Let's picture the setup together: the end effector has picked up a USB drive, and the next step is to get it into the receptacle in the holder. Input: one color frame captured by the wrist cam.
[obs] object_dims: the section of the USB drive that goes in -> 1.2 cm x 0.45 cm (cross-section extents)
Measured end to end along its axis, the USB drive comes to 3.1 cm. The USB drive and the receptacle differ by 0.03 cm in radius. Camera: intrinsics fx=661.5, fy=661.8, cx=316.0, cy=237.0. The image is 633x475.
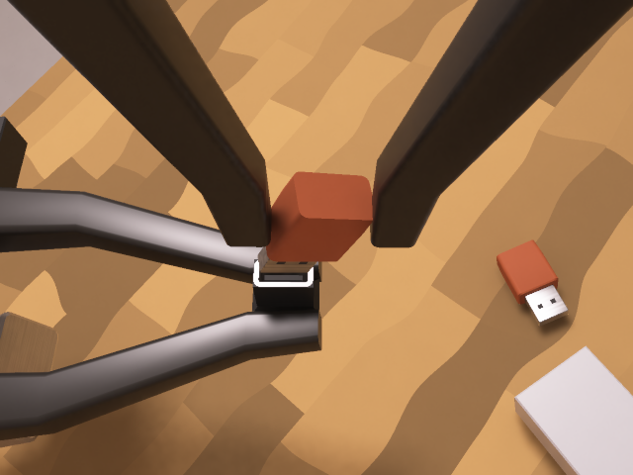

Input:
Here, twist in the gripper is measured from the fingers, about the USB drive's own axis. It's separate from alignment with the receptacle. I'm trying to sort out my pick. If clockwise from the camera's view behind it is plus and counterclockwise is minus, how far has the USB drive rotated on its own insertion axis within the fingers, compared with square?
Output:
-10°
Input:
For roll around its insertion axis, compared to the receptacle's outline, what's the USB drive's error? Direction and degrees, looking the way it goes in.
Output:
Counterclockwise 10°
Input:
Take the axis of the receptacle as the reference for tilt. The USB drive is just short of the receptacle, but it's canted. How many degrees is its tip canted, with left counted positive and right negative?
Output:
+22°
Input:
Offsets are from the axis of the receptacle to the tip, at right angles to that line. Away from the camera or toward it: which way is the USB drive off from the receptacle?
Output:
toward
